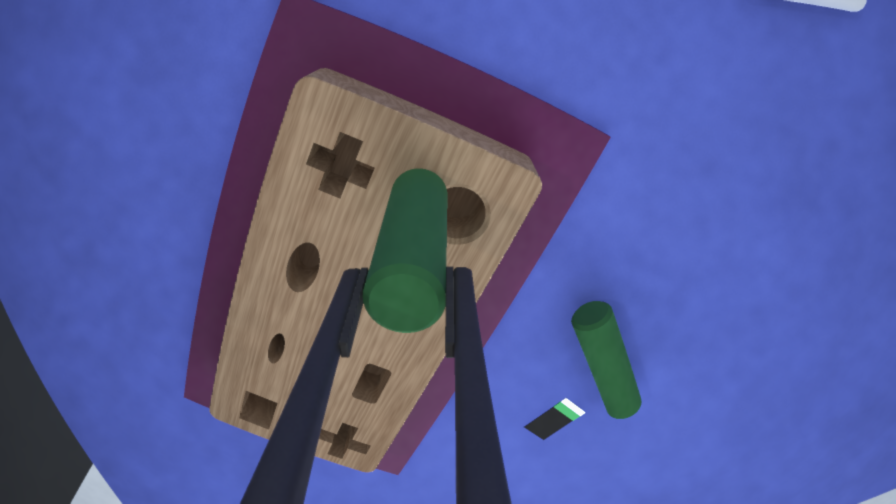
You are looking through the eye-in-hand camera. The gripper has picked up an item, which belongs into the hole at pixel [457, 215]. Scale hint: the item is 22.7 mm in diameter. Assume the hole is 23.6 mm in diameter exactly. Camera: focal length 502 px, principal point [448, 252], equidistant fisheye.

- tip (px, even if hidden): [419, 193]
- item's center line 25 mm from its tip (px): [415, 218]
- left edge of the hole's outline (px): [429, 213]
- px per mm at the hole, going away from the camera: 2.2
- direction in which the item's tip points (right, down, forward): [0.00, -0.48, 0.88]
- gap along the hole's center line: 0 mm
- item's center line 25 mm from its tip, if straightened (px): [415, 218]
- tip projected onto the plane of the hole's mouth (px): [419, 192]
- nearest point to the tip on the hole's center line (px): [457, 215]
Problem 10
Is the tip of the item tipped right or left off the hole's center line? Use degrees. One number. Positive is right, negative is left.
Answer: -0.1
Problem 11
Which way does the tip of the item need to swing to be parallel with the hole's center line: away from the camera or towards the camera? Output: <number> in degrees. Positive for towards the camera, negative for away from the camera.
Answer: -0.6
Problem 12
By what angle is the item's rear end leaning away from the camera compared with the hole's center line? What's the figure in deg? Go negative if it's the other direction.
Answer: 0.6
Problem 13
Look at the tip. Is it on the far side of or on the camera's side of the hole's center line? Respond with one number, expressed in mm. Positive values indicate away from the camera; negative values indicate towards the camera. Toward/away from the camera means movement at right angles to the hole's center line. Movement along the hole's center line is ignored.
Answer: -9
